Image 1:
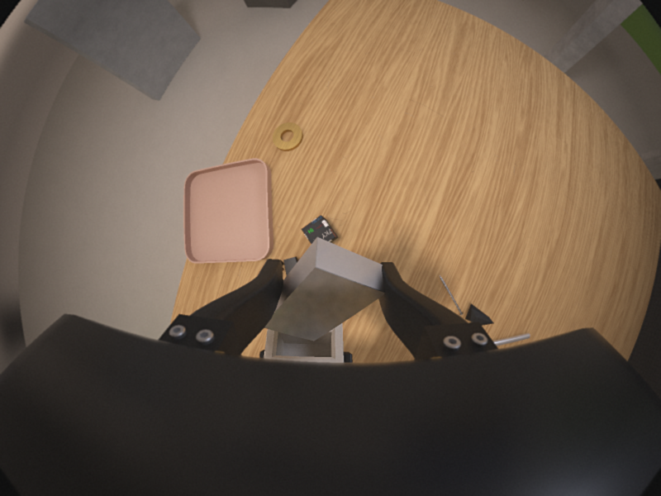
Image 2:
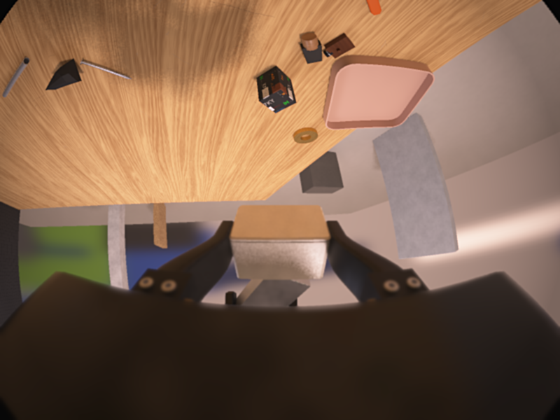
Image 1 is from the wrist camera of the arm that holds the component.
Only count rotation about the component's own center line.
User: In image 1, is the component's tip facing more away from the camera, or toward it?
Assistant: away
